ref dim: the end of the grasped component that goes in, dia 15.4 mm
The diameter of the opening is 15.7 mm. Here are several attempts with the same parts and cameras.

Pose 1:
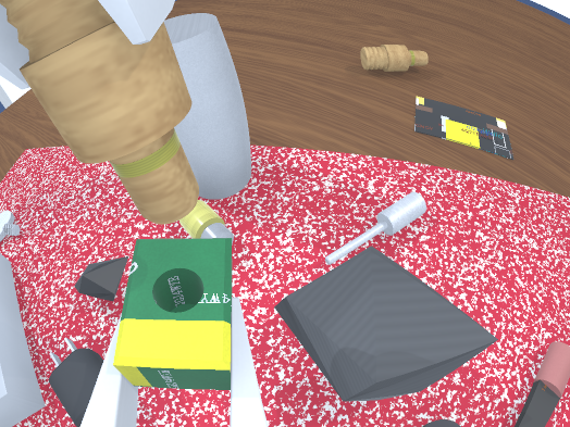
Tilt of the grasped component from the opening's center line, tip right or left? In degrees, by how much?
13 degrees right
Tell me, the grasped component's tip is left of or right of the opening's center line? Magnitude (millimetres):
3.7 mm right
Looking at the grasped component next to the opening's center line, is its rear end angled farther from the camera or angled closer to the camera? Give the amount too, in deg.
8 degrees farther
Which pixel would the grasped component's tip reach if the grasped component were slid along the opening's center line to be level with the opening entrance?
[186, 272]

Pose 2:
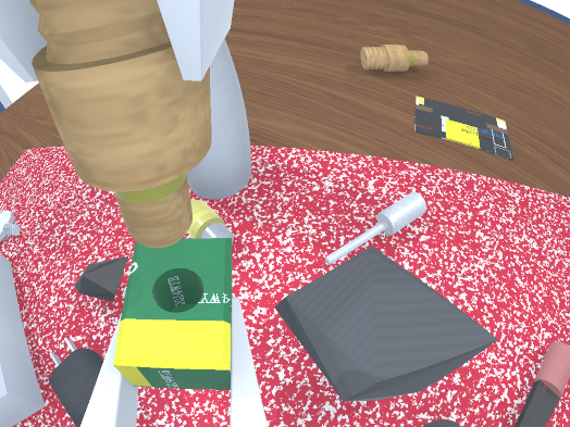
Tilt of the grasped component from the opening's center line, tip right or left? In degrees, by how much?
0 degrees
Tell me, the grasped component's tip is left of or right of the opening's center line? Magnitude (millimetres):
0.0 mm
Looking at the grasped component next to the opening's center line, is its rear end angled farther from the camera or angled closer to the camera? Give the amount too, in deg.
0 degrees
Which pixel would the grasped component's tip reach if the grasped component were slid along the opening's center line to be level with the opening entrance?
[177, 289]
